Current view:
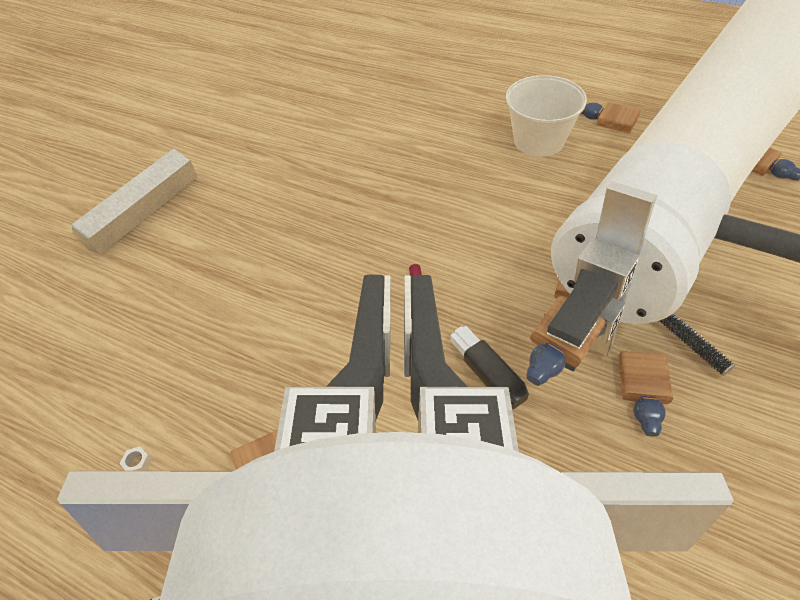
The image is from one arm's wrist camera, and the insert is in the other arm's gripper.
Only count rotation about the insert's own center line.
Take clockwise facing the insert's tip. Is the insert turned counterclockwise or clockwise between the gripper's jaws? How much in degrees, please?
10° clockwise
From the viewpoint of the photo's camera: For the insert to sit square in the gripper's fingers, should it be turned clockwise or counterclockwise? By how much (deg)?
10° counterclockwise
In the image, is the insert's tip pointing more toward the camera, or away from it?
Toward
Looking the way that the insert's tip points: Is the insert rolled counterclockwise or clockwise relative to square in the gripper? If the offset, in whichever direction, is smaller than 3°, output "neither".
Counterclockwise
